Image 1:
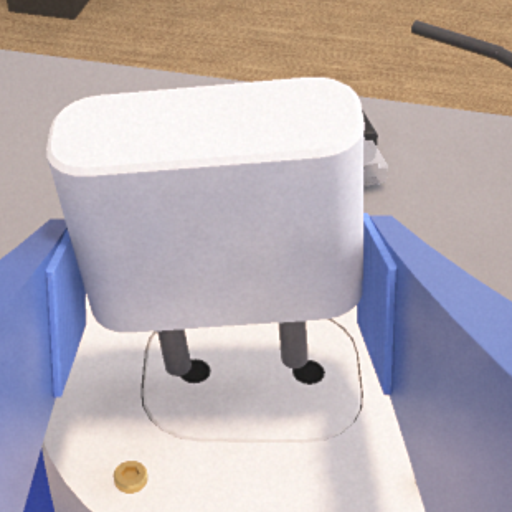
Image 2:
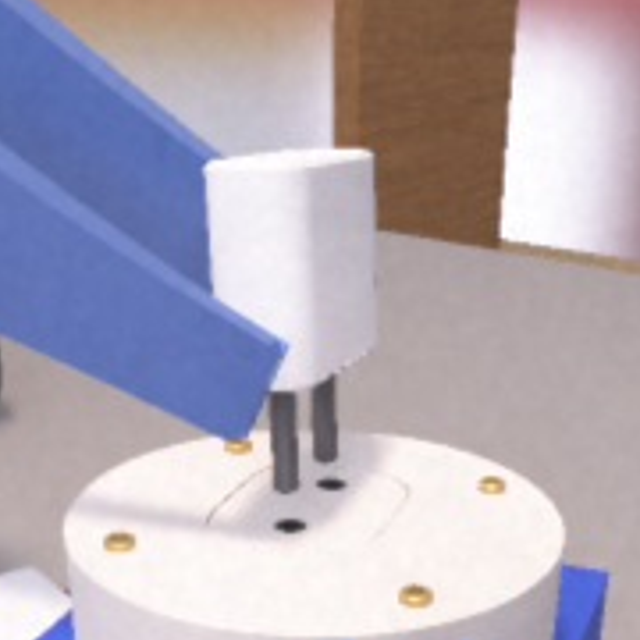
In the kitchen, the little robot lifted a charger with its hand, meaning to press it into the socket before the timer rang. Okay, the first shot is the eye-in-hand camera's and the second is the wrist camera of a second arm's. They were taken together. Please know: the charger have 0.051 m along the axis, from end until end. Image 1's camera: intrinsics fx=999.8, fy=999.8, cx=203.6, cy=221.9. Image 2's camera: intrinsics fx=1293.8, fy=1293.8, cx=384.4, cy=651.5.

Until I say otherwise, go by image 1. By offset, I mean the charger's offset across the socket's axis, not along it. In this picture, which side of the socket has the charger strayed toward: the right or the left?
It has strayed toward the left.

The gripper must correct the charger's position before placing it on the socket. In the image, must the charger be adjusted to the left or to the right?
To the right

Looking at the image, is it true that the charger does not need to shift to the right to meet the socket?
No

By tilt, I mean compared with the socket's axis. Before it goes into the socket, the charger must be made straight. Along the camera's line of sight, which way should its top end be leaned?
Away from the camera

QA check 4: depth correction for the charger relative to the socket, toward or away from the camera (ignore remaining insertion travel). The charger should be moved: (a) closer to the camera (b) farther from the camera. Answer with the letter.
b

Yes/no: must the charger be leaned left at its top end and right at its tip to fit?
no

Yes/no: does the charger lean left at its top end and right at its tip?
yes
